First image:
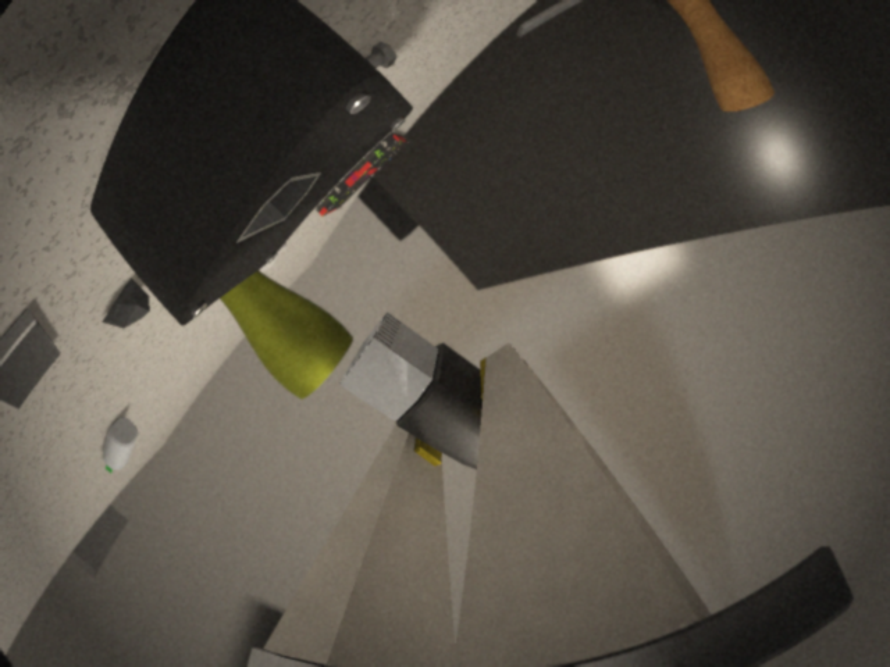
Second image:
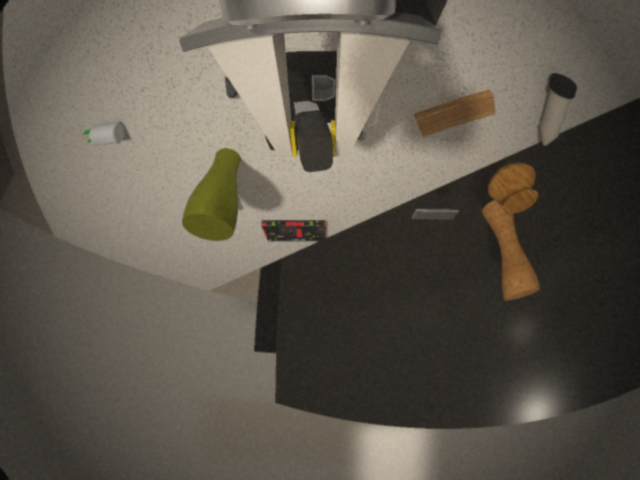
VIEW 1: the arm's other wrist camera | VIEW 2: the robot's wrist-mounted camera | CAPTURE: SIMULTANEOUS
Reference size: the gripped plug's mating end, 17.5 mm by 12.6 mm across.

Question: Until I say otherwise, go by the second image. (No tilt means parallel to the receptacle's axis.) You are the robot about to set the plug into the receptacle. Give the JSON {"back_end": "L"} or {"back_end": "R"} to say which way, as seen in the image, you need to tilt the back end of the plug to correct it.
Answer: {"back_end": "L"}

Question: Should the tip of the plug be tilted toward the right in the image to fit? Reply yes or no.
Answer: yes

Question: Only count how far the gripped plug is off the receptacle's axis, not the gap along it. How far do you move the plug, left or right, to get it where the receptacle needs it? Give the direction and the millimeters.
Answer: 9.9 mm right

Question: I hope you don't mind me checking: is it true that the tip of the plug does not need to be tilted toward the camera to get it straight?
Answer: No

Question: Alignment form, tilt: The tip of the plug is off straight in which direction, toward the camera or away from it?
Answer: The tip is off straight by 4° away from the camera.
